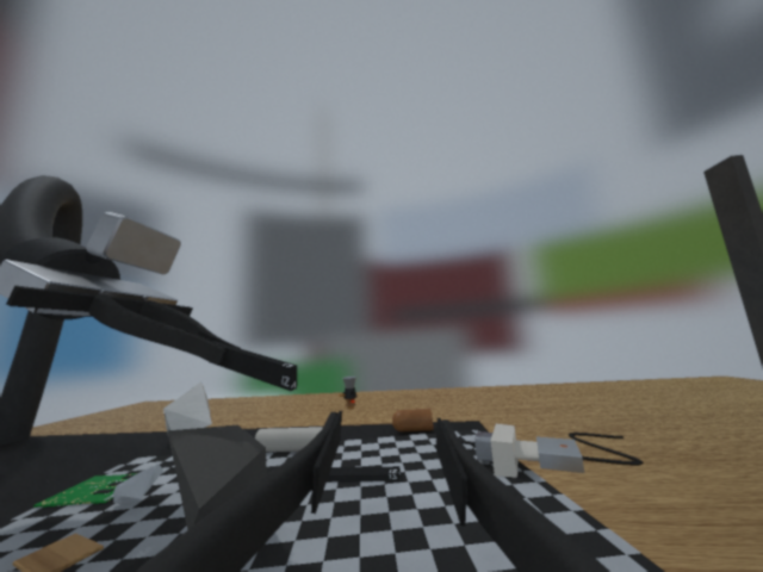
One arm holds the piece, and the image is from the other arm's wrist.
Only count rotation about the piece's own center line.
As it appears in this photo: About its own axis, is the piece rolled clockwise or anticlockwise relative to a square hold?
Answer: Anticlockwise

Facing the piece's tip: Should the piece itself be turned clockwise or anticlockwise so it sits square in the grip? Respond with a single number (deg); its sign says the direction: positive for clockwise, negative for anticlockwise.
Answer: +15

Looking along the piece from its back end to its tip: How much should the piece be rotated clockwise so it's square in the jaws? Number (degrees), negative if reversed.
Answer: -15

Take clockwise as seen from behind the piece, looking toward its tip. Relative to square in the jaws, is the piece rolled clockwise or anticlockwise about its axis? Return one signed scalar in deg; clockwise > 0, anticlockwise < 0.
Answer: +15
